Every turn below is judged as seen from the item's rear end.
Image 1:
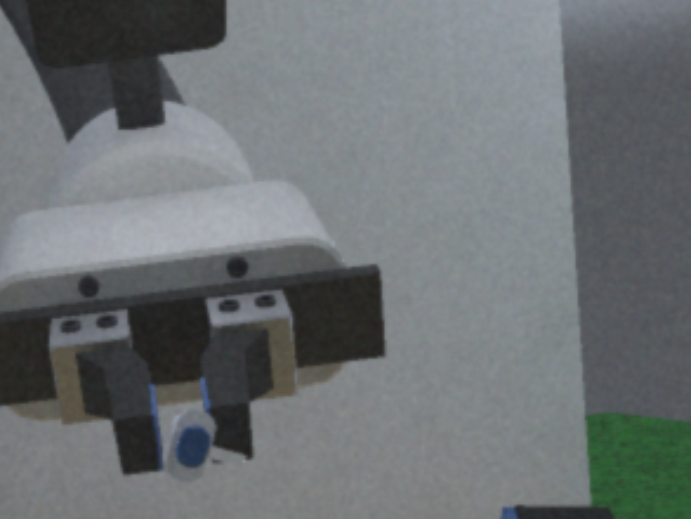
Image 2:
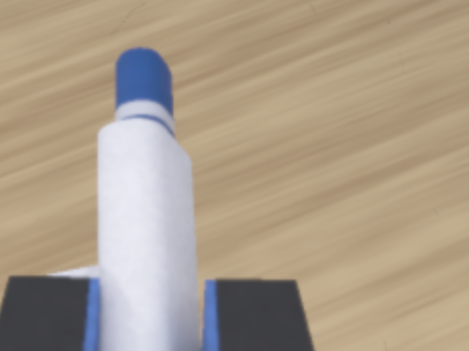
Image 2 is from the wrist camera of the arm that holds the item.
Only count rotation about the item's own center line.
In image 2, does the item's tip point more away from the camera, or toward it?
Away

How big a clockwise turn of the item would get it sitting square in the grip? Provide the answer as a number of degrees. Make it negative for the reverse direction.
+23

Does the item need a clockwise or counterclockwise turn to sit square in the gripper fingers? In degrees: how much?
23° clockwise
